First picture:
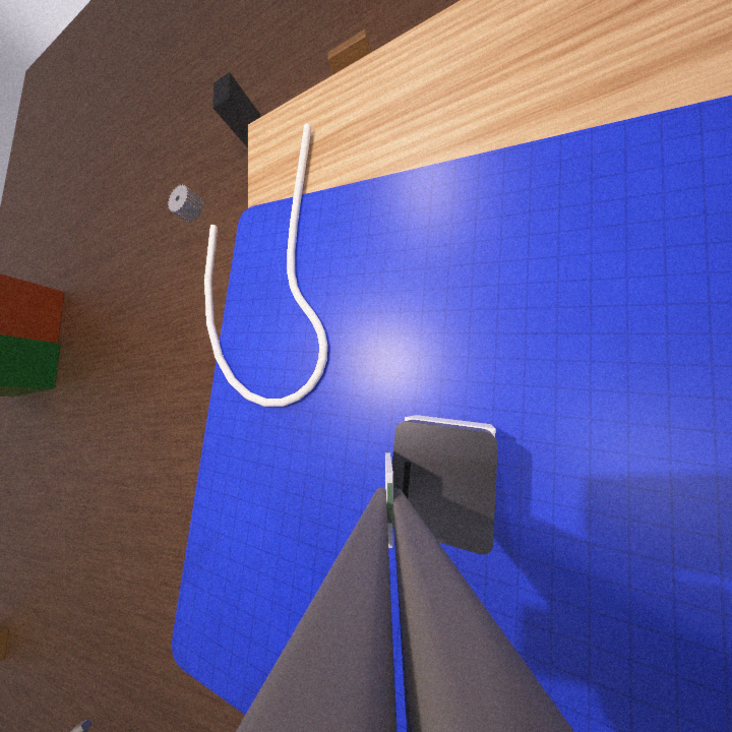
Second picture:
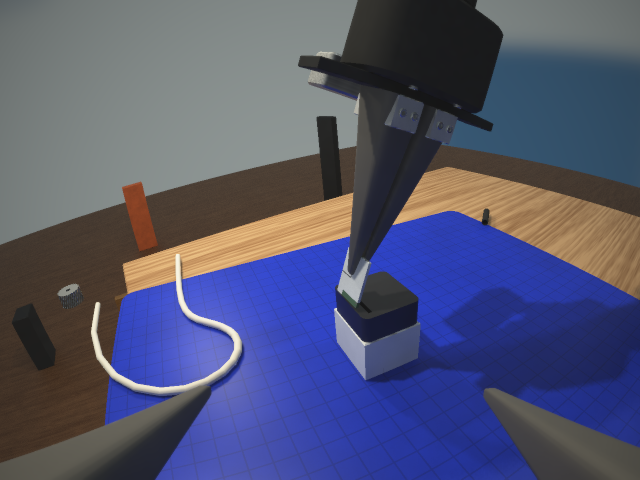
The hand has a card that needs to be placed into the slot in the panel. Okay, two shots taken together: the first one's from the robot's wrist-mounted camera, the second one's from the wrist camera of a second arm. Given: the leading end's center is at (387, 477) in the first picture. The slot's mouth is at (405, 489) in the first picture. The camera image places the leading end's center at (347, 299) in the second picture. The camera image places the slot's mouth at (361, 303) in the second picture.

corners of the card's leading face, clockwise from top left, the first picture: (385, 450), (389, 450), (389, 505), (385, 505)
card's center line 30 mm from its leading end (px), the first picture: (389, 507)
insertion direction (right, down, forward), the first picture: [0.37, 0.14, 0.92]
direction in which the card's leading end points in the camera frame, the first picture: [0.06, 0.08, 0.99]
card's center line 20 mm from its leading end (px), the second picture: (354, 272)
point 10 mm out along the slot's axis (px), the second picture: (360, 290)
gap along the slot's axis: 4 mm
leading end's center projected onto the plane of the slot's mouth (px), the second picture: (347, 303)
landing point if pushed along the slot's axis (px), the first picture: (389, 475)

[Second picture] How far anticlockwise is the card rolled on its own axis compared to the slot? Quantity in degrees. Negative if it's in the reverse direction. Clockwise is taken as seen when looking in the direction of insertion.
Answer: 5

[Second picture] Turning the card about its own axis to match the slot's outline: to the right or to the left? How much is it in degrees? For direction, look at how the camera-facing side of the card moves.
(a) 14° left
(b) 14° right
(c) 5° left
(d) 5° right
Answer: c

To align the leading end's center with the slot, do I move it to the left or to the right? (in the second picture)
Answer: right

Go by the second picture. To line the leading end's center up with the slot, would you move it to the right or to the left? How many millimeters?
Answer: right, 9 mm

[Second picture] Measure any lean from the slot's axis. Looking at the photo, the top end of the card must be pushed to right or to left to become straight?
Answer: left

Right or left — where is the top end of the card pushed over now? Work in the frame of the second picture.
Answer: It is pushed over to the right.

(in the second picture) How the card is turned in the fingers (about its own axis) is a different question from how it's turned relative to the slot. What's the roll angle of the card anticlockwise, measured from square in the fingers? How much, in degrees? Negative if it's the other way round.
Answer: 0

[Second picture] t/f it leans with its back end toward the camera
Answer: false

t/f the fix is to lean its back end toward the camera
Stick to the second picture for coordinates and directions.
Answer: true

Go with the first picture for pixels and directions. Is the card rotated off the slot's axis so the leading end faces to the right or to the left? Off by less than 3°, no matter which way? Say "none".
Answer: left

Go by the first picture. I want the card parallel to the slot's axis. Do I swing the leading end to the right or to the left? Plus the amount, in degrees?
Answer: right, 18°

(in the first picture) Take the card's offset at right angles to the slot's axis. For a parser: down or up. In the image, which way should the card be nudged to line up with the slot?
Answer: down

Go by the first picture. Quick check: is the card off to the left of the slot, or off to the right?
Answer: It's off to the left.
